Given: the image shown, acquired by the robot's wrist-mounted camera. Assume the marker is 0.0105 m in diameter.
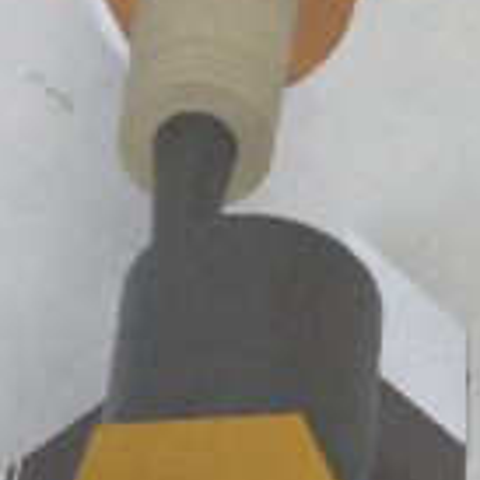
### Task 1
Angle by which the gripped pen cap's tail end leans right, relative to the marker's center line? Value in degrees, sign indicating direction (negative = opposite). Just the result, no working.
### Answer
0.5
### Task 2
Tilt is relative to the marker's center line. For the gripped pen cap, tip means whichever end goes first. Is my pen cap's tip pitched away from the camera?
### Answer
No.
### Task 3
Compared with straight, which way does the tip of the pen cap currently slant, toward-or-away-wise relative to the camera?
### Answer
Toward the camera
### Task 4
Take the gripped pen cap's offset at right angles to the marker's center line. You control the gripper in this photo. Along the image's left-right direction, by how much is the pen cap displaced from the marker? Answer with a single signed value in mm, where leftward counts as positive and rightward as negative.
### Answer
-4.5 mm
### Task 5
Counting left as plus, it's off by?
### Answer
-4.5 mm
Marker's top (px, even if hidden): [177, 266]
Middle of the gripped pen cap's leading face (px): [251, 307]
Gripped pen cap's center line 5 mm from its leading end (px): [244, 374]
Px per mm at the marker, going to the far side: 13.4
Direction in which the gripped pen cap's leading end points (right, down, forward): [0.11, -0.85, 0.52]
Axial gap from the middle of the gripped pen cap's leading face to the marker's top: 3.4 mm
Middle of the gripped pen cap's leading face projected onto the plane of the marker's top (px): [256, 267]
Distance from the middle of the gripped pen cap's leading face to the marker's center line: 4.5 mm
